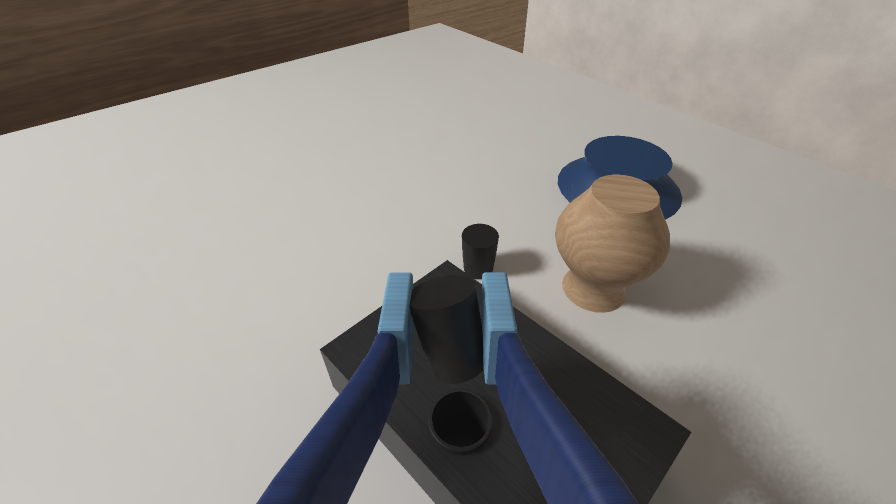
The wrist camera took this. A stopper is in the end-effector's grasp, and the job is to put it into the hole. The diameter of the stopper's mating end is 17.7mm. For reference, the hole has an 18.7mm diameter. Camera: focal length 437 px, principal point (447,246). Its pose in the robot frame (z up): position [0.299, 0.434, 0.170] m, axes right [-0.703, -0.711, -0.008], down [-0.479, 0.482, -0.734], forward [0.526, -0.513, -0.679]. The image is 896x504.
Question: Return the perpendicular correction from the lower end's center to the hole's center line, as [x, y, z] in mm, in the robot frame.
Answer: [-1.6, 0.5, 0.0]

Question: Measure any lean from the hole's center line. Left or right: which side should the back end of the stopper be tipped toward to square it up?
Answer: Right

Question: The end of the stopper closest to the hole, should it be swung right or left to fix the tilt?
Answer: It should be swung left.

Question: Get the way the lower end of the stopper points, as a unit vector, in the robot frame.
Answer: [-0.40, 0.11, -0.91]

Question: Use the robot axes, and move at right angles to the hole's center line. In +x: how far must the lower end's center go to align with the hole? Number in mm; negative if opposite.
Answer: -2

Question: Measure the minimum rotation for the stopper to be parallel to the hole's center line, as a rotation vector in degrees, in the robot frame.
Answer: [-7, -24, 0]

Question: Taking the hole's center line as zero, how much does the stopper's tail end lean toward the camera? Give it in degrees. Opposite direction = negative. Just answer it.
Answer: -21

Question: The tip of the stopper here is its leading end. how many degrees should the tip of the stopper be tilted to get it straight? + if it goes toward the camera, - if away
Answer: -21°

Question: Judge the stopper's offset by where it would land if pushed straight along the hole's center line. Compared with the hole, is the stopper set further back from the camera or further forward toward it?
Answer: Further back

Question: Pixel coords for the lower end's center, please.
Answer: (458,365)

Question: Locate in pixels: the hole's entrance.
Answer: (460,417)

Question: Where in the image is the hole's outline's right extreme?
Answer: (488,418)

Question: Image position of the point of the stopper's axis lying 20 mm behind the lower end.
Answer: (444,304)

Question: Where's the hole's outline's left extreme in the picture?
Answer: (432,416)

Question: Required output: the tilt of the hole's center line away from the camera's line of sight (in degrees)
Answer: 26°

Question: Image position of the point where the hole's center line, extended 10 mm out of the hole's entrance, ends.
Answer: (460,402)

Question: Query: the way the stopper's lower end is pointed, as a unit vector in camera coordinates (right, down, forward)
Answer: [0.21, 0.91, 0.35]

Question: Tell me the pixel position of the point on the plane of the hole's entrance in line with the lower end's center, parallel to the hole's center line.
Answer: (457,413)

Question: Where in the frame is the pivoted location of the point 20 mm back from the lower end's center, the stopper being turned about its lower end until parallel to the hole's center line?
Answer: (459,322)
